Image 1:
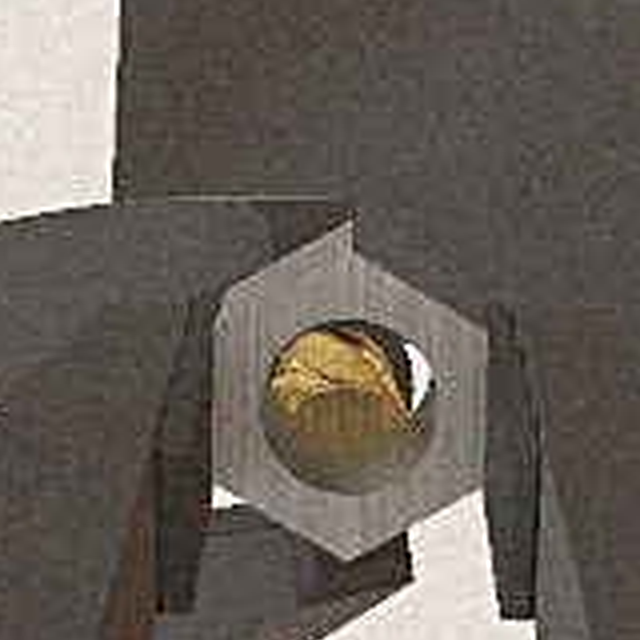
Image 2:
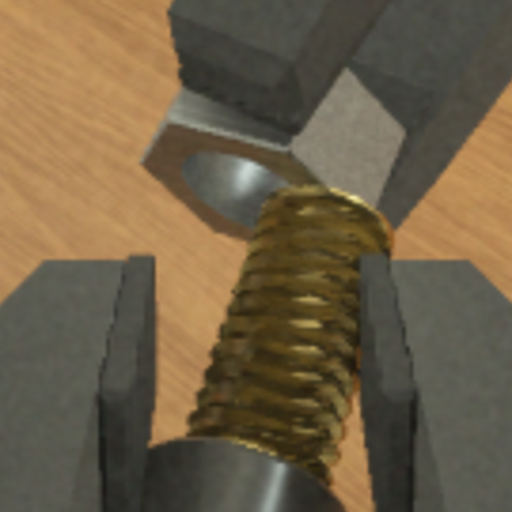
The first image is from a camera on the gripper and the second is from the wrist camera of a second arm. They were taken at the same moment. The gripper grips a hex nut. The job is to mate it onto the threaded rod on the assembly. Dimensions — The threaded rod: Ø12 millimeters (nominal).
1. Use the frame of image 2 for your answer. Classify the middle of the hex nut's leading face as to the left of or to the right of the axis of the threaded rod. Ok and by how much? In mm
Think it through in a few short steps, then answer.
Leading end at (247, 195), threaded rod at (329, 221)
Gap along the axis ≈ 1.4 mm
Pushed straight on, it lands at (242, 208)
Its miss has a component of 86.8 px left
Scale that way ≈ 11.71 px/mm
Offset = 86.8 / 11.71 = 7.4 mm
So: left, 7.4 mm
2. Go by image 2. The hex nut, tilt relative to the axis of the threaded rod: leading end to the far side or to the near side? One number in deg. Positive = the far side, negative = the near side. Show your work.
Leading end at (247, 195)
10 mm back along its center line: (290, 105)
If it were straight, that would be at (279, 106)
The difference has a component of 5.3 px to the near side
At about 6.1 px/mm, that's 5.3 / 6.1 = 0.9 mm
Its rear end leans asin(0.9 / 10) = 5° that way, so its leading end points to the far side
So: +5
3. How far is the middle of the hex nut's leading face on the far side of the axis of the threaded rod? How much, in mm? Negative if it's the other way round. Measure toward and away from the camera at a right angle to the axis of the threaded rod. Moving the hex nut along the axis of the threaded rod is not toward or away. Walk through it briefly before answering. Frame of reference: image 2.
Image 2: leading end at (247, 195), threaded rod at (329, 221)
Image 1: leading end at (350, 359), threaded rod at (344, 458)
Let g be the gap along the axis, d the offset away from image 2's camera, and s the offset to the right in image 2
s ≈ -7.4 mm
In image 2 it looks 0.0 mm out along the axis: 0.87 g - 0.5 d - 0.02 s = 0.0
In image 1 it looks 1.7 mm across the axis (right is positive): 0.99 d + 0.14 s = 1.7
Solving: g = 1.4 mm, d = 2.8 mm
So: +2.8
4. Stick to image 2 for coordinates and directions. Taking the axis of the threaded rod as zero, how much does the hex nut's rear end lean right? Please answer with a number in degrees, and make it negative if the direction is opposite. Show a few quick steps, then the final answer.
Leading end at (247, 195)
10 mm back along its center line: (290, 105)
If it were straight, that would be at (279, 106)
The difference has a component of 9.9 px right
At about 10.88 px/mm, that's 9.9 / 10.88 = 0.9 mm
Its rear end leans asin(0.9 / 10) = 5° that way, so its leading end points left
So: +5
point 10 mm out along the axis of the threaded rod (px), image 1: (351, 498)
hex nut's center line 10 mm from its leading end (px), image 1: (349, 406)
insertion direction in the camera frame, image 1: [-0.06, 0.07, 1.00]
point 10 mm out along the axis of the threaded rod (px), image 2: (358, 128)
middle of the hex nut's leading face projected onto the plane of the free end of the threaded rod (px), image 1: (349, 356)
